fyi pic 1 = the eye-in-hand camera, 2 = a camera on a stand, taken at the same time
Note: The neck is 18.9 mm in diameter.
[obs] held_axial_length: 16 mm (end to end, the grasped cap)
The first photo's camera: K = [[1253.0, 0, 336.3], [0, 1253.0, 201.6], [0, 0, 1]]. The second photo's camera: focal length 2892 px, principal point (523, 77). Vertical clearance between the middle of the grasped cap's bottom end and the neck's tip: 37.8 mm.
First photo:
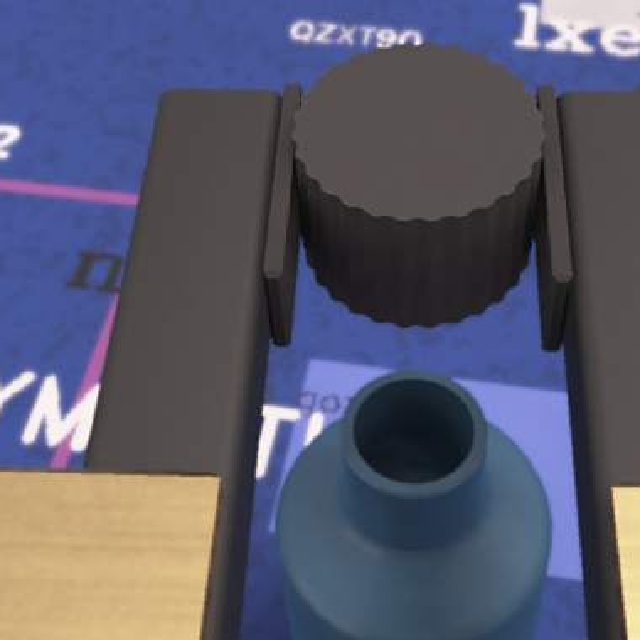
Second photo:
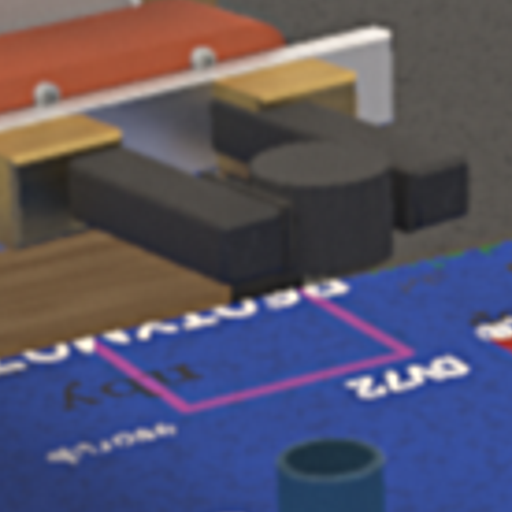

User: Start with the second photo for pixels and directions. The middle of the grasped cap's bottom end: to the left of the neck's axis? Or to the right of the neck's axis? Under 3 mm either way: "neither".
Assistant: neither
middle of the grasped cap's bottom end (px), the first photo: (416, 235)
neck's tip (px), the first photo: (413, 429)
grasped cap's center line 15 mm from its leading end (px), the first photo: (417, 134)
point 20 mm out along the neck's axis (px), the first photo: (414, 337)
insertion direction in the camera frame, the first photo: [0.04, 0.67, 0.75]
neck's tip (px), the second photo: (329, 457)
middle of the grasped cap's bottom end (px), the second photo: (323, 253)
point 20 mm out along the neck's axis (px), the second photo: (326, 350)
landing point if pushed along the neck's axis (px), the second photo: (330, 458)
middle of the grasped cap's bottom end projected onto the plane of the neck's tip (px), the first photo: (415, 427)
